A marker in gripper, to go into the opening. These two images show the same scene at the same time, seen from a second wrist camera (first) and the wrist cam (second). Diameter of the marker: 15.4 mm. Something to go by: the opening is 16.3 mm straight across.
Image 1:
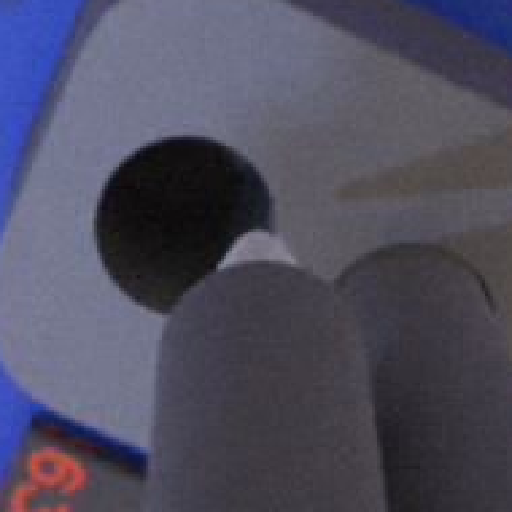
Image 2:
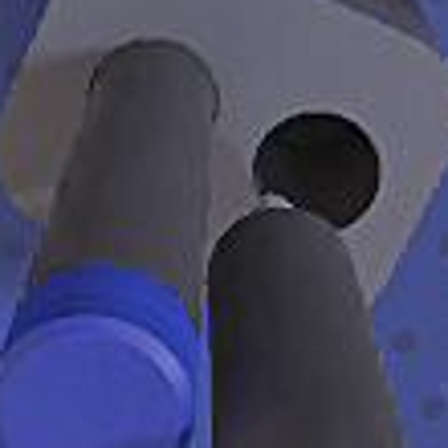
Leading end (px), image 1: [257, 228]
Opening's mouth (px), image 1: [185, 228]
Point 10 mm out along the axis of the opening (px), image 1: [186, 259]
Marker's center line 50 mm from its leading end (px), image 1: [263, 461]
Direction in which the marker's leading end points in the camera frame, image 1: [0.03, -0.54, 0.84]
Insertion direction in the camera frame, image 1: [0.00, -0.50, 0.87]
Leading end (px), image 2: [266, 194]
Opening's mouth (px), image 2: [316, 173]
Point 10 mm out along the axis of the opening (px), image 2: [319, 199]
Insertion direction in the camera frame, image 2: [0.00, -0.25, 0.97]
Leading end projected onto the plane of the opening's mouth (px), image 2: [266, 183]
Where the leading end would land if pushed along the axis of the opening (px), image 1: [255, 214]

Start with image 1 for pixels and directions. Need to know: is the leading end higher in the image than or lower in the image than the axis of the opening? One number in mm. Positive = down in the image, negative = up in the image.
-1.2

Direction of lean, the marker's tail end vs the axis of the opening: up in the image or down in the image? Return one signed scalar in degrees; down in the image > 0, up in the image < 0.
3

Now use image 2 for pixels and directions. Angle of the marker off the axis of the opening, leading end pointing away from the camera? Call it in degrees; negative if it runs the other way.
2

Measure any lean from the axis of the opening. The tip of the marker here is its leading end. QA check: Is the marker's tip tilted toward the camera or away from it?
The tip is tilted 2° away from the camera.
